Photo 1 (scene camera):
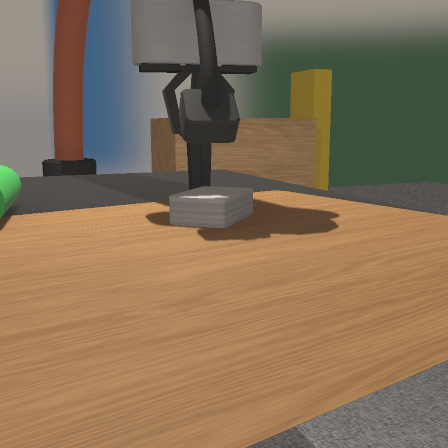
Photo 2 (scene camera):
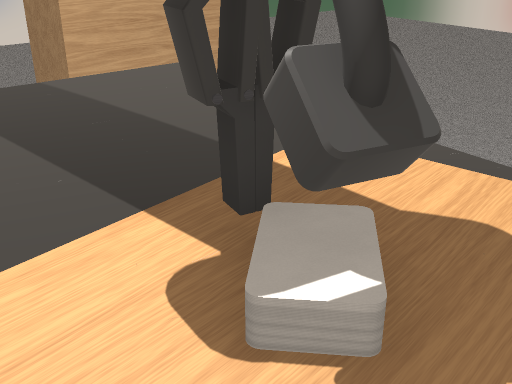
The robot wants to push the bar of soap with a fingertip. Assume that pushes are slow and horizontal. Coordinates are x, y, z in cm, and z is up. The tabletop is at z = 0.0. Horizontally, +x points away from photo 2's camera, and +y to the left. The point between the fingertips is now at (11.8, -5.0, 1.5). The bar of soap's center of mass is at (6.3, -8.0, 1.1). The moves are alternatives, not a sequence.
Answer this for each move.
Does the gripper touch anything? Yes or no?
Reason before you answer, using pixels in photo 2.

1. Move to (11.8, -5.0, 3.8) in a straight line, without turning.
Path of the gripper's tip: (246, 204) to (245, 161)
Height above the table: 1.5 cm to 3.8 cm
Nothing is in the way.
Answer: No

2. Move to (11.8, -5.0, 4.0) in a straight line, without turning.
Path of the gripper's tip: (246, 204) to (245, 157)
Height above the table: 1.5 cm to 4.0 cm
Nothing is in the way.
Answer: No
